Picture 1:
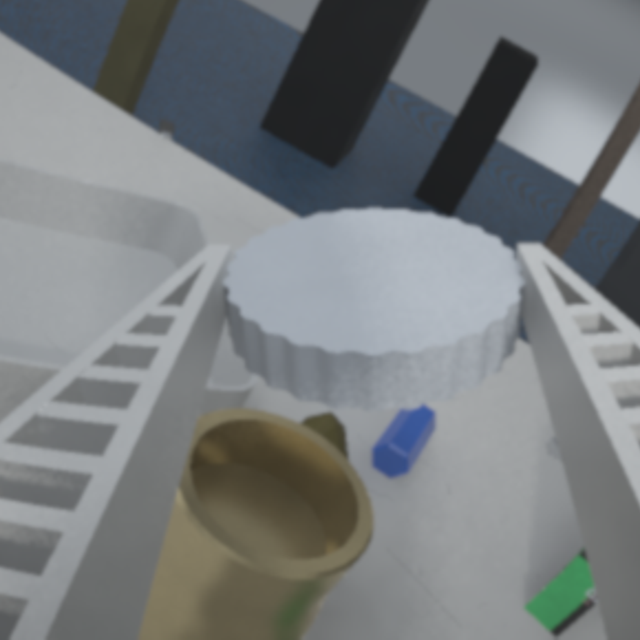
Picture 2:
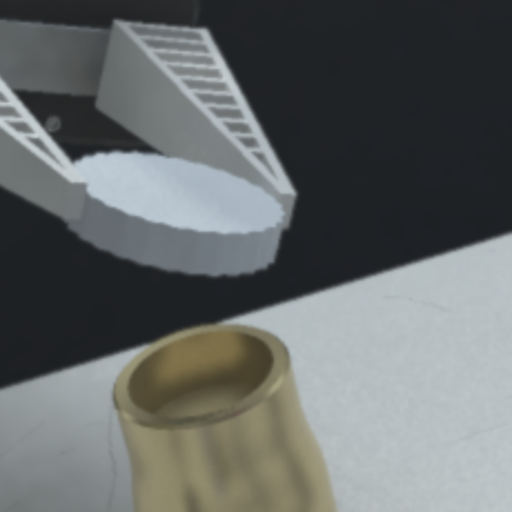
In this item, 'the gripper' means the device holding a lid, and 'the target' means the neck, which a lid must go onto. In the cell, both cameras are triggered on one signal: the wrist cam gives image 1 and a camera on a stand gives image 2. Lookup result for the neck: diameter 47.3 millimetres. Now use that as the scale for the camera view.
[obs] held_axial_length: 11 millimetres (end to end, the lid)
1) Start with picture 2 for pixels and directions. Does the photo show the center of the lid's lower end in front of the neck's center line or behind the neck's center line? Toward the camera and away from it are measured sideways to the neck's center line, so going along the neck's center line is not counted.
In front
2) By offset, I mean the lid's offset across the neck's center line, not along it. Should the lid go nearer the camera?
No
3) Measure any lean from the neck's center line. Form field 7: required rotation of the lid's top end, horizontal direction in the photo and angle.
Left, 26°
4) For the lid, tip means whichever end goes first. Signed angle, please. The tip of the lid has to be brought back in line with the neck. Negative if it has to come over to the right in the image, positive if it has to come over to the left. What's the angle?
-26°
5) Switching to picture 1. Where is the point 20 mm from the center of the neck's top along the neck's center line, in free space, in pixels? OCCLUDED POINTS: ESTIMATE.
(315, 426)
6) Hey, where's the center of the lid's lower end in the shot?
(374, 319)
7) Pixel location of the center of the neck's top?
(277, 485)
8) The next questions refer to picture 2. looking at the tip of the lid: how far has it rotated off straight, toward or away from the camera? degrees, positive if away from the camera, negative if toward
-8°
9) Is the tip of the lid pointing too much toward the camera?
Yes
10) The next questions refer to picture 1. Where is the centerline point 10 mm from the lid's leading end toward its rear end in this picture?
(374, 273)
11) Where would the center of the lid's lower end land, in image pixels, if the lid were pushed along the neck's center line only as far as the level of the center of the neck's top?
(279, 470)
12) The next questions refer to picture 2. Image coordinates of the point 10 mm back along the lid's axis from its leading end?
(177, 195)
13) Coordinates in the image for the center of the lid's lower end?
(169, 232)
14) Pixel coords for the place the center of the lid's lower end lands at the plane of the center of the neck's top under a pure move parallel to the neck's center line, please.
(208, 380)
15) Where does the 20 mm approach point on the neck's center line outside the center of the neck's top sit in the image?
(183, 309)
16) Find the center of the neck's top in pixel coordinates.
(200, 372)
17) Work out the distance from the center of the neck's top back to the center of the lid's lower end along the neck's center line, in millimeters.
45.5
